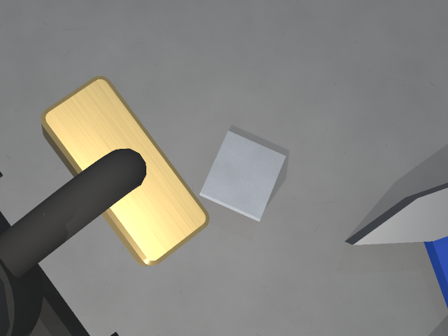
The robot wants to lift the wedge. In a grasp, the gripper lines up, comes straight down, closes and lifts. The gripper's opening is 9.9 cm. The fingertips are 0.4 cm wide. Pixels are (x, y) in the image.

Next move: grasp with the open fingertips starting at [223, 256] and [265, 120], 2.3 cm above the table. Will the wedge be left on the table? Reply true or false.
true
